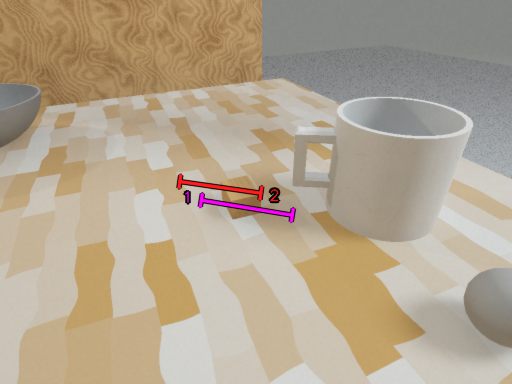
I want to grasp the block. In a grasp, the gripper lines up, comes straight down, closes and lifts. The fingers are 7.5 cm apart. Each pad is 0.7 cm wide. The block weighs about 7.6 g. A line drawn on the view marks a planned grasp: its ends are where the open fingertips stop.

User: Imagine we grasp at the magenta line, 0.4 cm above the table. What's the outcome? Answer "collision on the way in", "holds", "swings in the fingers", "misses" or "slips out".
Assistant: holds

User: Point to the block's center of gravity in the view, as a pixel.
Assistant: [240, 196]
